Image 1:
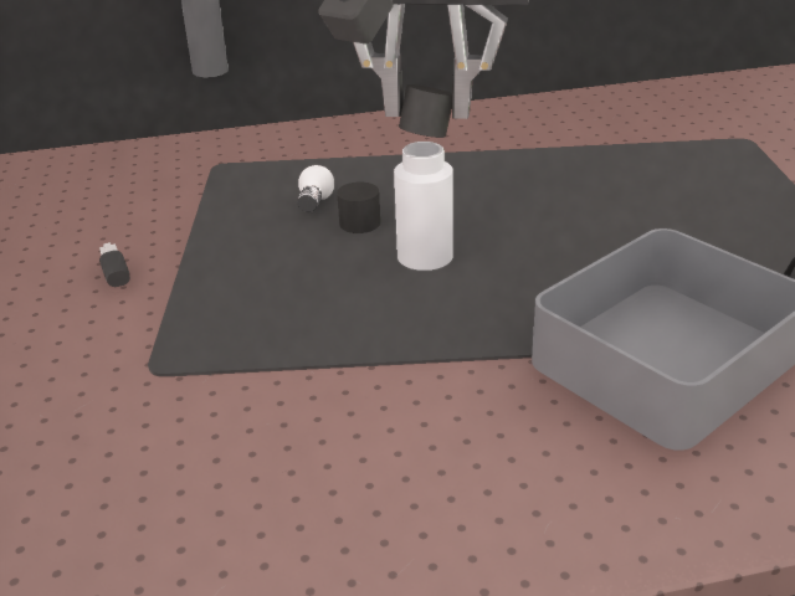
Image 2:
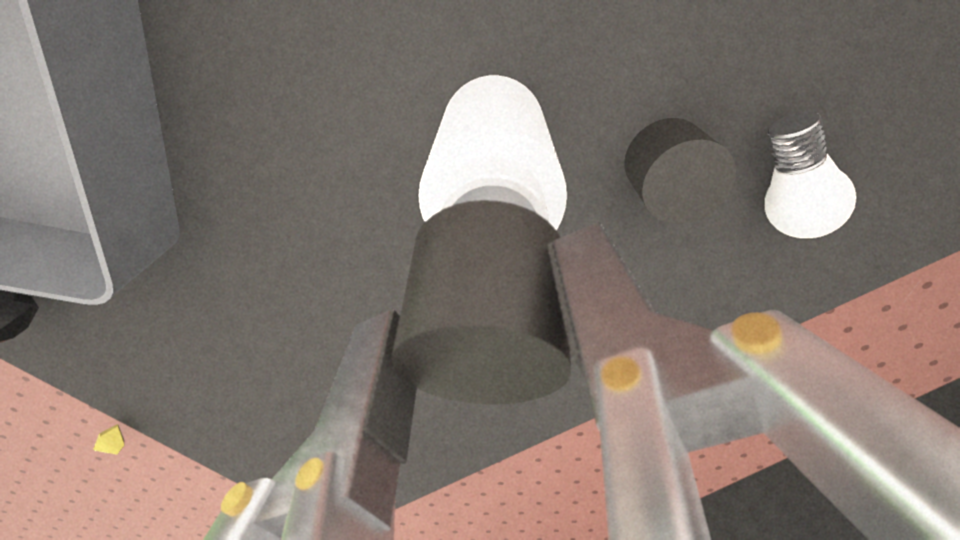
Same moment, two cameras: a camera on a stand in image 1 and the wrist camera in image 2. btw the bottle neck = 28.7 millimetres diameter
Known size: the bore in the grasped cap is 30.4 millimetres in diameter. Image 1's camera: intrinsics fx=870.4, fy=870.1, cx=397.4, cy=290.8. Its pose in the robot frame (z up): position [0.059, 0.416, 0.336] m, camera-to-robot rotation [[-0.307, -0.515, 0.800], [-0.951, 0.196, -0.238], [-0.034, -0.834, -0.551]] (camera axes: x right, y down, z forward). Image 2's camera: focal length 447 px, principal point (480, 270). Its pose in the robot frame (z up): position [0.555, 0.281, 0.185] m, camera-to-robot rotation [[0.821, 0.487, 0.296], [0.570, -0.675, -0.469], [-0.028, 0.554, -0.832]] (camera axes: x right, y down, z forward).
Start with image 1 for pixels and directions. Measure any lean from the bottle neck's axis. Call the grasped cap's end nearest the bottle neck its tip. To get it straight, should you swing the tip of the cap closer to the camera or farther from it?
farther
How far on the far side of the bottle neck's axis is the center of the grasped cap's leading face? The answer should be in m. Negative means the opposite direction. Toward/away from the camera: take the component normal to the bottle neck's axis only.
-0.0015
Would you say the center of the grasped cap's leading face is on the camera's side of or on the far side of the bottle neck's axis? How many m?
0.0015 m to the camera's side
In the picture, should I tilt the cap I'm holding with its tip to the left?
No
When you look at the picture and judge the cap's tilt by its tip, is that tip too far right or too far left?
The tip is too far left.
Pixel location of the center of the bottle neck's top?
(423, 149)
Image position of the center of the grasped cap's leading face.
(422, 131)
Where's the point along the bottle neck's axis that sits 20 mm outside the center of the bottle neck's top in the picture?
(422, 122)
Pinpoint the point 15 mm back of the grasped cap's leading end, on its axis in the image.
(426, 109)
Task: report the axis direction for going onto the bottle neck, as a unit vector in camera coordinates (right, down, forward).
[0.03, 0.83, 0.55]
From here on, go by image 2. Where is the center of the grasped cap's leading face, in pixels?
(488, 252)
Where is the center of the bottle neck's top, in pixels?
(492, 229)
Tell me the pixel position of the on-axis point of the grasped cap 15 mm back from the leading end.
(484, 309)
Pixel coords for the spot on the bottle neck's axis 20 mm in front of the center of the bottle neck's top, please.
(491, 273)
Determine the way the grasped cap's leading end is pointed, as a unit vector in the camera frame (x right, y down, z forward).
[0.06, -0.79, 0.61]
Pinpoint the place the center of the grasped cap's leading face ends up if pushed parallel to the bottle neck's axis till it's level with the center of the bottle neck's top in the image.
(489, 224)
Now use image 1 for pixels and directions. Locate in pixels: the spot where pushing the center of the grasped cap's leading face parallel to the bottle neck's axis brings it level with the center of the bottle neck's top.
(422, 150)
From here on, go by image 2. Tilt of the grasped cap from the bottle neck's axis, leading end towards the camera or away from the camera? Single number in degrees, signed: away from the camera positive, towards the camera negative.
-19
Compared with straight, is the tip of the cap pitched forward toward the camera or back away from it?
The tip is pitched forward toward the camera.
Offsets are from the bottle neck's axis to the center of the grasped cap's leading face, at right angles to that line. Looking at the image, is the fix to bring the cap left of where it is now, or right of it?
The fix is to bring it right.
